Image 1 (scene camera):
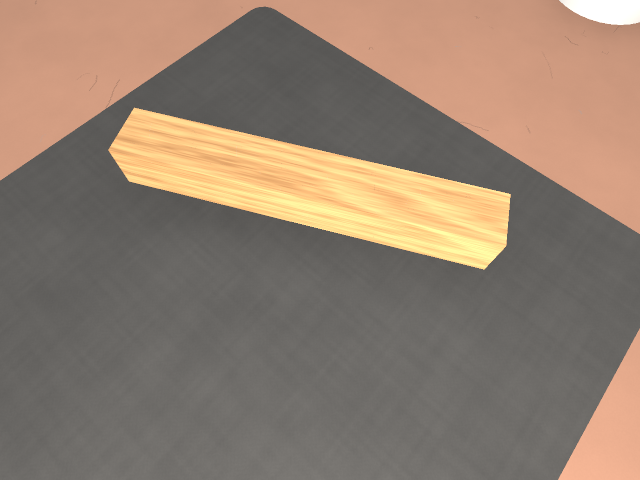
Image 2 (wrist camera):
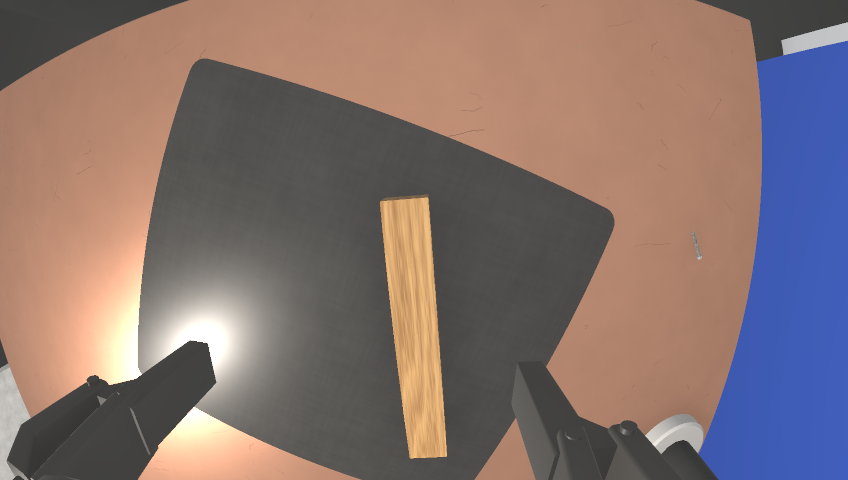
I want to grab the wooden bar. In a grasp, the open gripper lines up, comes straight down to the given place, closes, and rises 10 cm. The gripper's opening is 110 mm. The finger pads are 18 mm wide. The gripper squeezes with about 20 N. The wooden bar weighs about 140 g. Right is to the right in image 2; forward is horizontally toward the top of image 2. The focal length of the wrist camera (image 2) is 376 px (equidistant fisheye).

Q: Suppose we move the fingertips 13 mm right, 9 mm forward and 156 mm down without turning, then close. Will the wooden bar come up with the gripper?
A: Yes.

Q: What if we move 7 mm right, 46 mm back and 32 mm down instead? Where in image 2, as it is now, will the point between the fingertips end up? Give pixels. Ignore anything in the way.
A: (387, 427)

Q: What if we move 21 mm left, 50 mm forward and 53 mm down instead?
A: (325, 215)
